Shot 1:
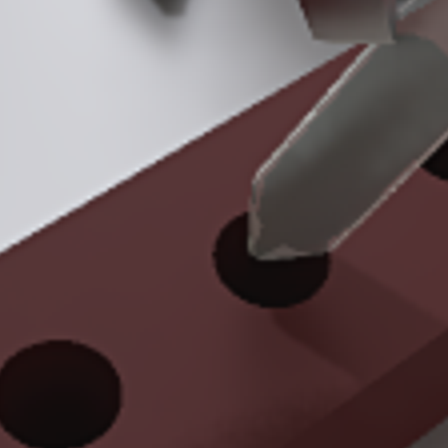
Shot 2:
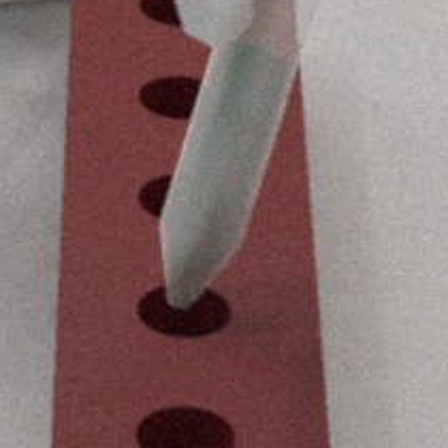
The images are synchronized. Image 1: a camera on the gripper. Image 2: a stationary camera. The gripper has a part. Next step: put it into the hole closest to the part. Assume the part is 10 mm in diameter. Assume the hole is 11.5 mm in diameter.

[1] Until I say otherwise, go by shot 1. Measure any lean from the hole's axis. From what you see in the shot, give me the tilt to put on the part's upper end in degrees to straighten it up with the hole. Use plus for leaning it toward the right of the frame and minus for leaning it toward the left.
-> -21°

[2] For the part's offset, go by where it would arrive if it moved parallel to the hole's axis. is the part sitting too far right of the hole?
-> no

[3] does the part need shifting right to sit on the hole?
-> yes
